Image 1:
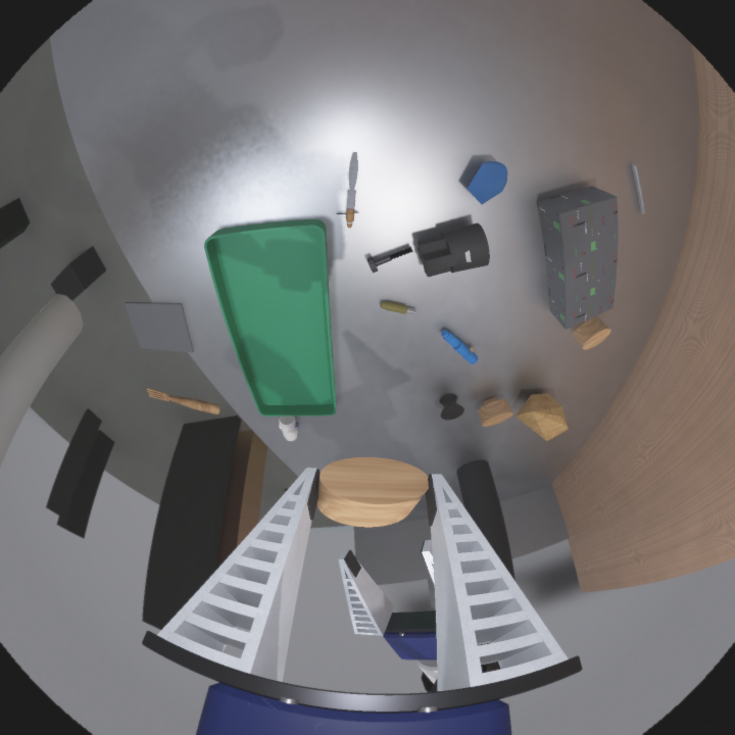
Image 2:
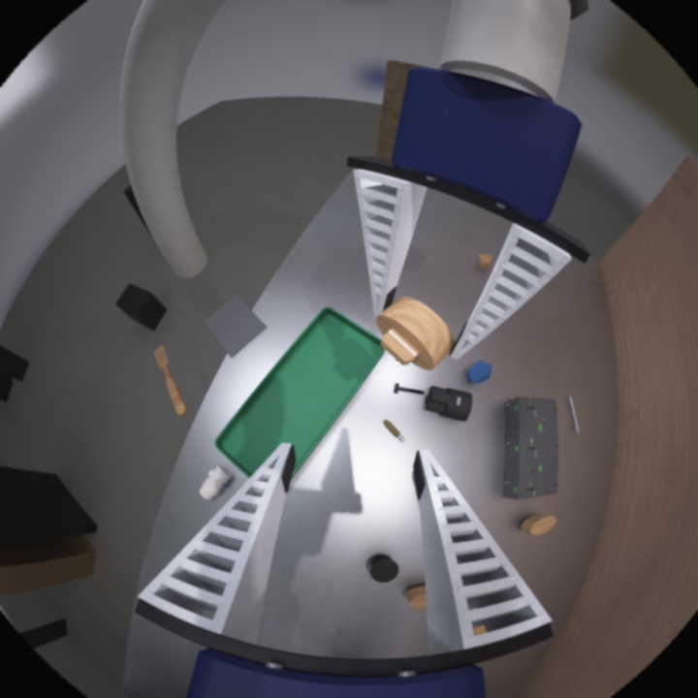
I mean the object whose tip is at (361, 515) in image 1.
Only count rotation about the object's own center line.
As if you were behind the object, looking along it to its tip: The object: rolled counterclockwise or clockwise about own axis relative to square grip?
Counterclockwise
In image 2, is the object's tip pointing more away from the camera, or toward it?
Toward
